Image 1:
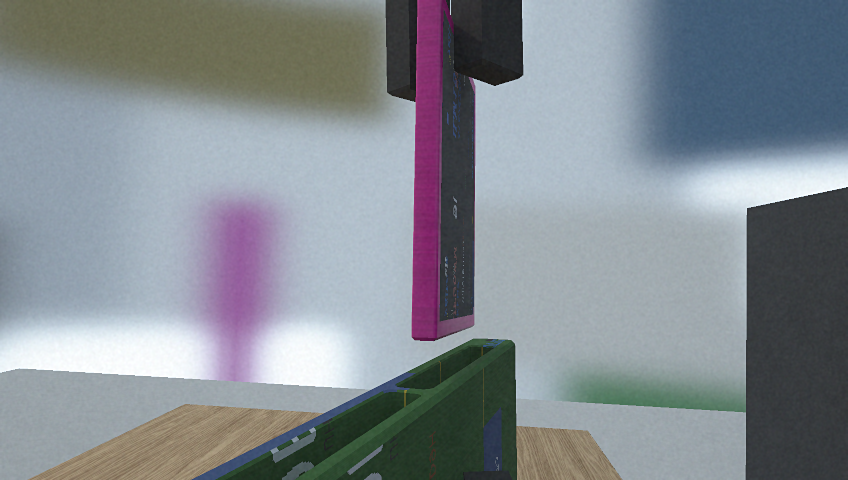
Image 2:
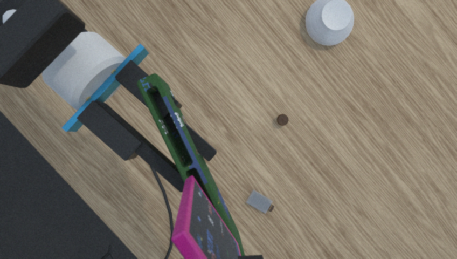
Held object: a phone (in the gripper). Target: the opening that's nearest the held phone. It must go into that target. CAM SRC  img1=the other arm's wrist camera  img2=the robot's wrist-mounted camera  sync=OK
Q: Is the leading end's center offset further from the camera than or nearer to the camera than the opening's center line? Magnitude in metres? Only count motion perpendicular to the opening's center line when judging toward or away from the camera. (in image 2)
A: 0.0007 m further
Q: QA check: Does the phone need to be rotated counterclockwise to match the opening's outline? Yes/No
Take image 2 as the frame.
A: No
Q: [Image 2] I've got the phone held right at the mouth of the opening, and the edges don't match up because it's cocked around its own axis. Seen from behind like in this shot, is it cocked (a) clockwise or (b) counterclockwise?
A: b
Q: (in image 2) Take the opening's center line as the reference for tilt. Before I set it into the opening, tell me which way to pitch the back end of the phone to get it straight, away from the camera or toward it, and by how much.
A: Toward the camera by 3.2°
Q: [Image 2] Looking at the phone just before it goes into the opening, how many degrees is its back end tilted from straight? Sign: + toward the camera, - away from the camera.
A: -3.2°
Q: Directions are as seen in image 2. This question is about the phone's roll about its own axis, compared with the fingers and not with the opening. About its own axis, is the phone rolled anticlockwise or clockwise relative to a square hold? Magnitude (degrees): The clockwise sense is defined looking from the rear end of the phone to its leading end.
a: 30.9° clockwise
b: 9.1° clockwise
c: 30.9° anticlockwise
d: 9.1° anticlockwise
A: c
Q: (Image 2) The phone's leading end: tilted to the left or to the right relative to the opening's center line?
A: Left
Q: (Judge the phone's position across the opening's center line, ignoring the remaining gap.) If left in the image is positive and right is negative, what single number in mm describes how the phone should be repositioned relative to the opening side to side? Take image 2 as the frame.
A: +3.0 mm
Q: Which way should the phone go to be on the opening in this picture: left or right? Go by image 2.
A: left
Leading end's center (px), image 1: (449, 332)
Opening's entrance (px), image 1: (454, 362)
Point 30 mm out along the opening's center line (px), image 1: (453, 268)
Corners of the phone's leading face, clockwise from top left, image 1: (414, 340), (459, 326), (472, 327), (433, 341)
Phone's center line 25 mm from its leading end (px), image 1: (449, 256)
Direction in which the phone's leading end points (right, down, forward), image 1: [-0.02, 0.99, -0.11]
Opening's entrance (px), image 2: (208, 207)
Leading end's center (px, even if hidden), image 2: (212, 212)
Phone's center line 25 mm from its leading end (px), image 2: (213, 225)
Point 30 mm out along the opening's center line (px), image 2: (208, 220)
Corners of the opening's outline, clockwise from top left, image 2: (184, 172), (195, 166), (231, 242), (221, 248)
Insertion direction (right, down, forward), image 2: [-0.07, -0.02, 1.00]
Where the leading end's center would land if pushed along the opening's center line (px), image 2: (212, 208)
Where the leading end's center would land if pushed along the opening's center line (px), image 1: (449, 360)
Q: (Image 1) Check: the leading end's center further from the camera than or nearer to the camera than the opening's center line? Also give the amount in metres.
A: 0.0026 m further
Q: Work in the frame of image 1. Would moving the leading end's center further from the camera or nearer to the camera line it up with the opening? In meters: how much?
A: 0.0026 m nearer
